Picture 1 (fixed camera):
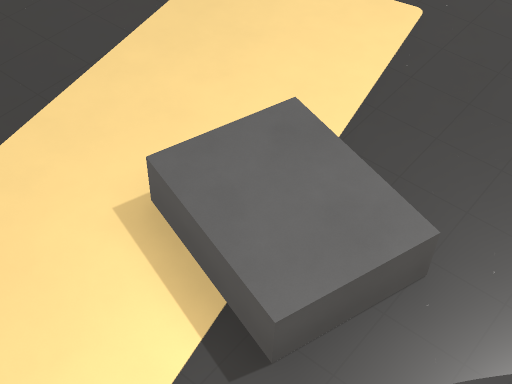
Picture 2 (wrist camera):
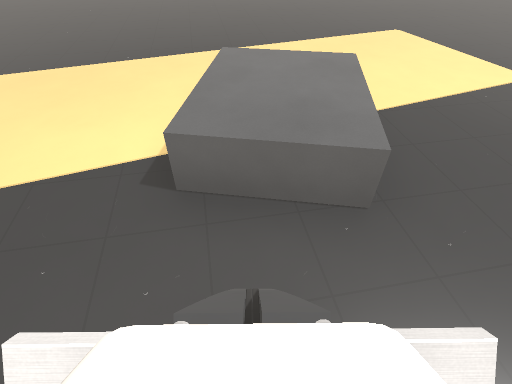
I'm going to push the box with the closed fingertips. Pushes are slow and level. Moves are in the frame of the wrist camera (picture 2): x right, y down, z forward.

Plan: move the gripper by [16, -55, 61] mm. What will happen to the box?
It slides along with almost no turn.

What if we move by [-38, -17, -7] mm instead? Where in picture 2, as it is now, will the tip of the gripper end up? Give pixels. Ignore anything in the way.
[152, 254]
